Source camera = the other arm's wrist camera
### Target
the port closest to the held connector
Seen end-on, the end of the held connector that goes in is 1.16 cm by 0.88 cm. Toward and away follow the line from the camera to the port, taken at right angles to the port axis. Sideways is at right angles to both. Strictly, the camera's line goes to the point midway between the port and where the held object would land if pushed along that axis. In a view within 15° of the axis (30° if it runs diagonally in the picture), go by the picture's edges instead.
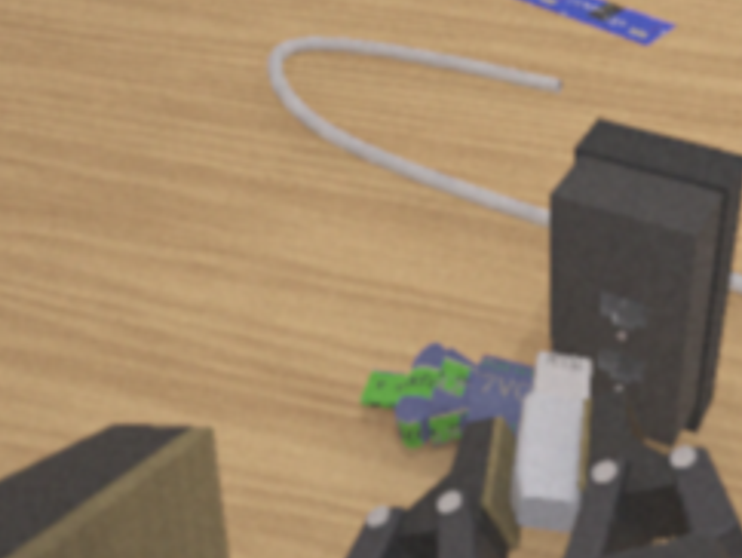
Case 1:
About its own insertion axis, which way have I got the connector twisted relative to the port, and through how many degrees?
Clockwise, through 8.8 degrees.
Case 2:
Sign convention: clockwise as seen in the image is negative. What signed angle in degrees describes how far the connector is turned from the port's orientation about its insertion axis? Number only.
-8.8
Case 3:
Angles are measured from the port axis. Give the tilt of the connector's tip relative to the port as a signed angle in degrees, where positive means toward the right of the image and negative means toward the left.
-19.1°
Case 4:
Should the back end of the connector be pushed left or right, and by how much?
Left, 19.1°
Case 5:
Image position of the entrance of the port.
(624, 309)
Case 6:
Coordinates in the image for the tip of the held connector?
(562, 365)
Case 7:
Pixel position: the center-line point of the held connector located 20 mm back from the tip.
(556, 433)
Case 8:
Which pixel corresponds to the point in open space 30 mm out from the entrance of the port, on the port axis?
(572, 393)
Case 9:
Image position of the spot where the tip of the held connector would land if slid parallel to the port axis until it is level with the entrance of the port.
(603, 302)
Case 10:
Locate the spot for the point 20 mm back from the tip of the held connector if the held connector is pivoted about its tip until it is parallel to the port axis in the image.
(522, 427)
